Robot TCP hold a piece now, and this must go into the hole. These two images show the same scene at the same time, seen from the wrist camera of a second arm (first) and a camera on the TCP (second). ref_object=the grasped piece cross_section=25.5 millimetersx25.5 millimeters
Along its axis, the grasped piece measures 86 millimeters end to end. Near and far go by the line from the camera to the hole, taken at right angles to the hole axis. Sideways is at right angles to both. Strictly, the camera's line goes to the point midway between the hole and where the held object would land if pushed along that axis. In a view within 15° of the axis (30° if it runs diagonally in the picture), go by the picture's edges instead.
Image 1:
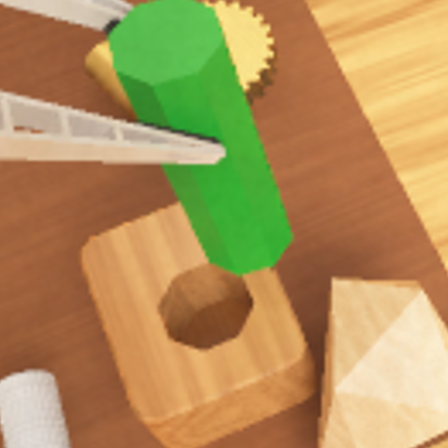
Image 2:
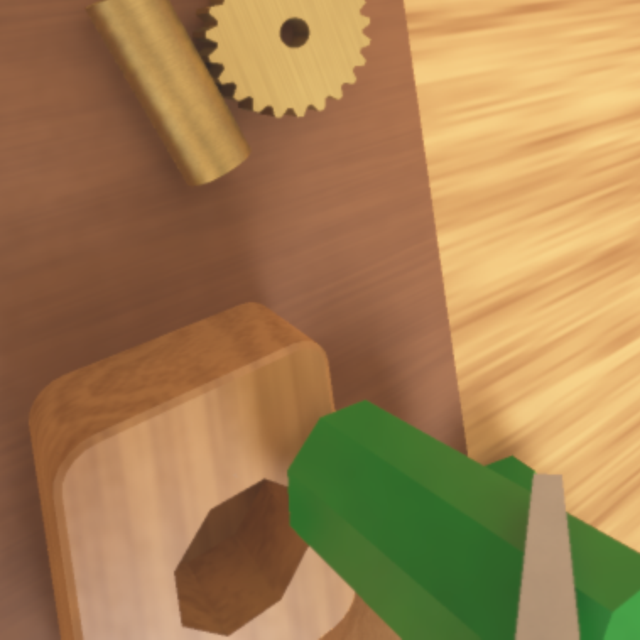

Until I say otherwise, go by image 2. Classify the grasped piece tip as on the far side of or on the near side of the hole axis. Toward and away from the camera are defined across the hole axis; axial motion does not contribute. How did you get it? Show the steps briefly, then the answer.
Image 2: leading end at (346, 471), hole at (246, 555)
Image 1: leading end at (247, 235), hole at (206, 305)
Let g be the gap along the axis, d the offset away from image 2's camera, and s the offset to the right in image 2
s ≈ 22.4 mm
In image 2 it looks 2.7 mm out along the axis: 0.61 g + 0.79 d - 0.07 s = 2.7
In image 1 it looks 12.4 mm out along the axis: 0.44 g - 0.85 d + 0.28 s = 12.4
Solving: g = 9.8 mm, d = -2.1 mm
=> Near side
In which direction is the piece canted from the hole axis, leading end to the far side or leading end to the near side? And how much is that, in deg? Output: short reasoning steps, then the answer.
Leading end at (346, 471)
50 mm back along its center line: (483, 573)
If it were straight, that would be at (489, 607)
The difference has a component of 22.8 px to the near side
At about 4.53 px/mm, that's 22.8 / 4.53 = 5.0 mm
Its tail end leans asin(5.0 / 50) = 6° that way, so its leading end points to the far side
=> 6 degrees to the far side
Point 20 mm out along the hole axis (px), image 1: (190, 278)
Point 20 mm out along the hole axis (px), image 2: (285, 612)
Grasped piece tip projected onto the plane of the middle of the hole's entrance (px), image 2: (326, 452)
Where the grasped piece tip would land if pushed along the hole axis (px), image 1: (253, 249)
